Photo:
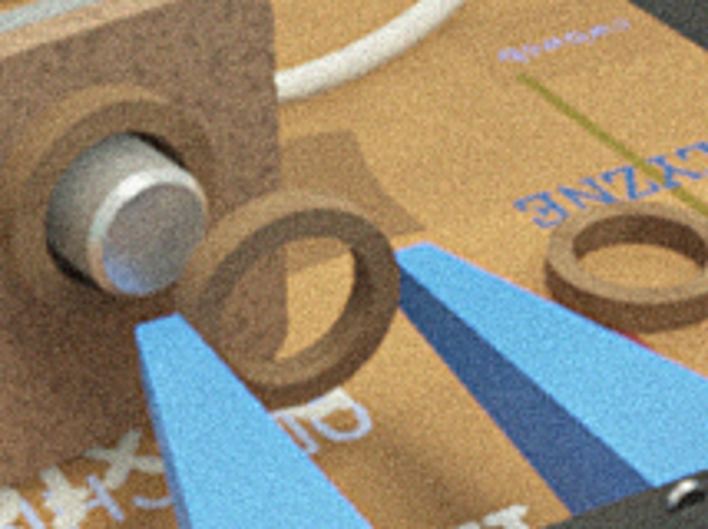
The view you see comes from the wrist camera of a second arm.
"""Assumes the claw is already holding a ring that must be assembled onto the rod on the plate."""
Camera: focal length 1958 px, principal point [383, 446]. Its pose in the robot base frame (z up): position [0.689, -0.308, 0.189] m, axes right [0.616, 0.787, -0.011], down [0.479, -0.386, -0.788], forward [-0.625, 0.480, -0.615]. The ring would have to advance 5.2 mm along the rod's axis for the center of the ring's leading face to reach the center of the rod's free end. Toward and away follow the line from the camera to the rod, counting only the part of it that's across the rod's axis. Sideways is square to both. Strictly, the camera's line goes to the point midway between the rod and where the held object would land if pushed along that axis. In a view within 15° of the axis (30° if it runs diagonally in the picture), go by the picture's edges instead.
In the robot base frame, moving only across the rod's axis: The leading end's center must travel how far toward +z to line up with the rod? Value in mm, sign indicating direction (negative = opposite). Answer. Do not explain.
13.4

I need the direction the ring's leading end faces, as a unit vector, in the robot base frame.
[-0.98, 0.18, 0.00]

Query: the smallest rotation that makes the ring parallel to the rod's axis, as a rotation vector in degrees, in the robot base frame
[0, 0, 10]

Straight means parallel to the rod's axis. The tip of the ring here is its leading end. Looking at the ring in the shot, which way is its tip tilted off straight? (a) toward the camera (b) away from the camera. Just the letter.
b

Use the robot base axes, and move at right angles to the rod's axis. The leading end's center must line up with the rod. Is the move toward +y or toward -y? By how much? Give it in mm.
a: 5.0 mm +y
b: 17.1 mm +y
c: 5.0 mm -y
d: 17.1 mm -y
d

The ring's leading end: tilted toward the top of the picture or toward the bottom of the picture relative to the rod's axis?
Up

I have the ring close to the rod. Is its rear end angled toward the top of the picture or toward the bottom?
Bottom

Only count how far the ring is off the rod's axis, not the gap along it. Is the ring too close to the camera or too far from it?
Too far

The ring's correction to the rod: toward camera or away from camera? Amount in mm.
Toward camera, 21.2 mm.
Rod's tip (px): [154, 237]
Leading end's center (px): [278, 290]
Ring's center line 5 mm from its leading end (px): [293, 307]
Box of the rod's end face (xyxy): [102, 181, 205, 292]
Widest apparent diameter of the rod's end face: 122 px
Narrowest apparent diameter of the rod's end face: 91 px
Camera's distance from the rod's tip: 28.0 cm
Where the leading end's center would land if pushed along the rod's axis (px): [258, 275]
